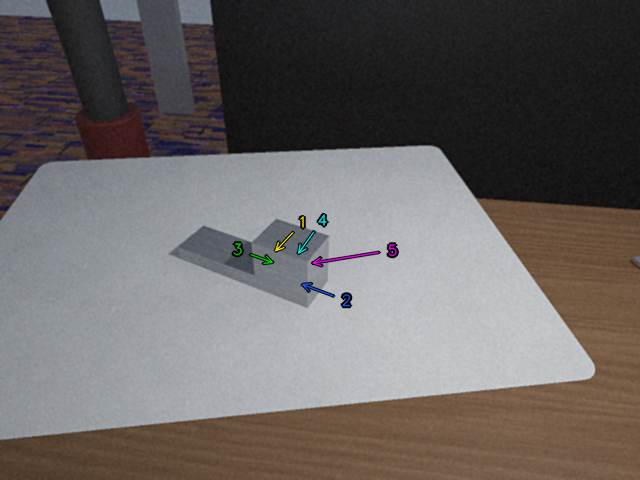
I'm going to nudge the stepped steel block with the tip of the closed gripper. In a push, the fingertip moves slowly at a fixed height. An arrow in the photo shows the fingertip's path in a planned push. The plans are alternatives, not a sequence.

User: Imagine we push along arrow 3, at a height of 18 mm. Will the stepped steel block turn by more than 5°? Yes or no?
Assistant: No

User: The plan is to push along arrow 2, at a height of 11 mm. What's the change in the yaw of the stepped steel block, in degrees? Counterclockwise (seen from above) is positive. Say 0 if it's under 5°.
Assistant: 0

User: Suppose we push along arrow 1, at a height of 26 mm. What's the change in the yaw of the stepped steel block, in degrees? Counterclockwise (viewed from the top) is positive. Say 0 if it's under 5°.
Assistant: 0
